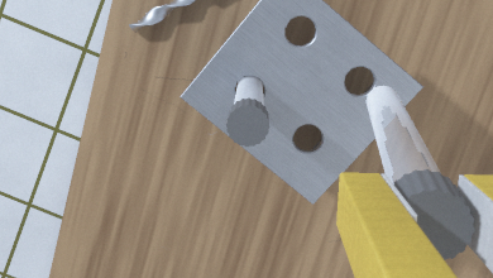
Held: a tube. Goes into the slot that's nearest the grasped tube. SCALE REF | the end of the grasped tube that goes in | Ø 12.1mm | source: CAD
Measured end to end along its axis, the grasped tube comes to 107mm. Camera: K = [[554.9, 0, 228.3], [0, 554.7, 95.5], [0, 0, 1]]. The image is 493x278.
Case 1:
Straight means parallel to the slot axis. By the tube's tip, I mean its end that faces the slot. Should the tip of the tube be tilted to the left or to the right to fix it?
The tip should be tilted to the left.
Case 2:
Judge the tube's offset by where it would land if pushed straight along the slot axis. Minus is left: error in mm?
1 mm
